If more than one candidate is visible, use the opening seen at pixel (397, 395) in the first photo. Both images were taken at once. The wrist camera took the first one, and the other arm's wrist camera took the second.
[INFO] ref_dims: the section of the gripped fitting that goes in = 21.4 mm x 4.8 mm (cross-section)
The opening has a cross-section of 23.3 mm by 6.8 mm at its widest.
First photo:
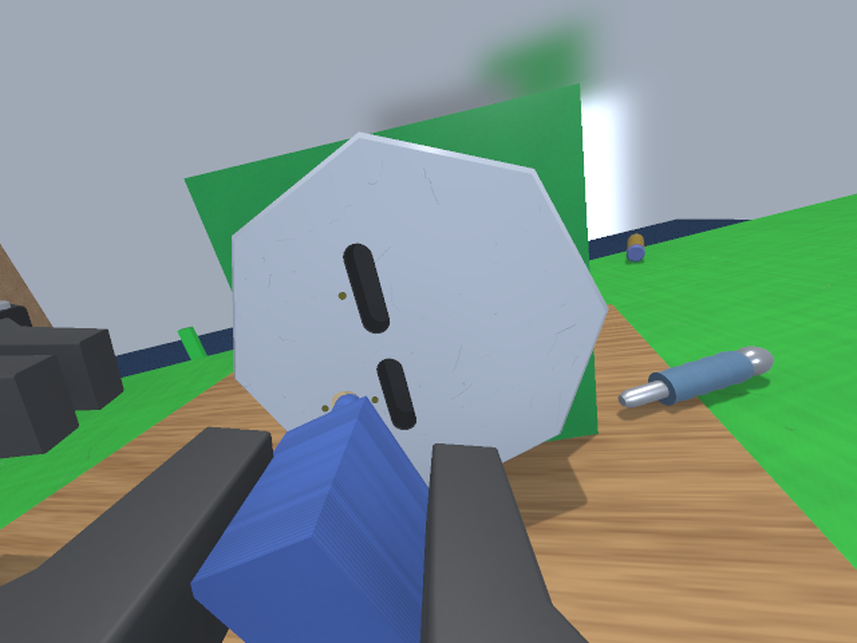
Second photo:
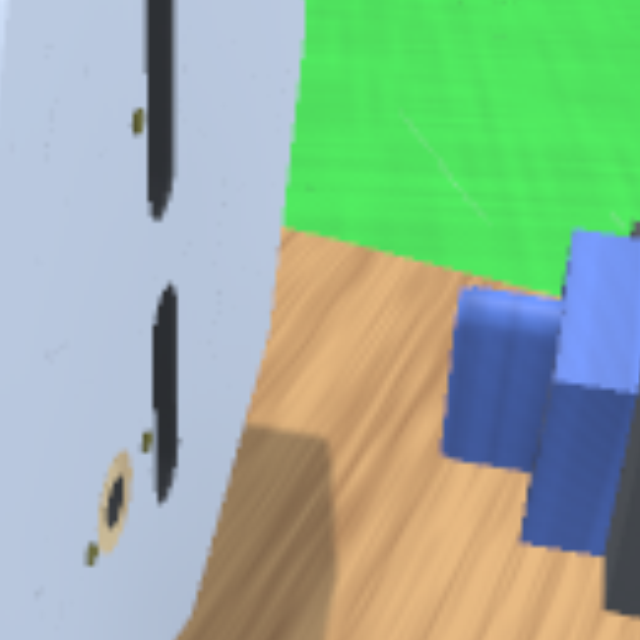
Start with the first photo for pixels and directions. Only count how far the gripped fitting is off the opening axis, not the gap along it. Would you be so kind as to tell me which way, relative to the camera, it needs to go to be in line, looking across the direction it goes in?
Away from the camera
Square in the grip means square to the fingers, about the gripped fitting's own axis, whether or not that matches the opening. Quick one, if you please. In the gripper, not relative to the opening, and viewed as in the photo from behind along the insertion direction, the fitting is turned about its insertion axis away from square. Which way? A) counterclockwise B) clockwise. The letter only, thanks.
A
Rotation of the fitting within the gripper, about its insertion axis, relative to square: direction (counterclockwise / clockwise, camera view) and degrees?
counterclockwise, 31.7°
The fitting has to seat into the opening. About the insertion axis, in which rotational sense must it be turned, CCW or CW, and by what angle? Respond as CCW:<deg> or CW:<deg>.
CW:15.7
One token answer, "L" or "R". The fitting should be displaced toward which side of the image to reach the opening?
R
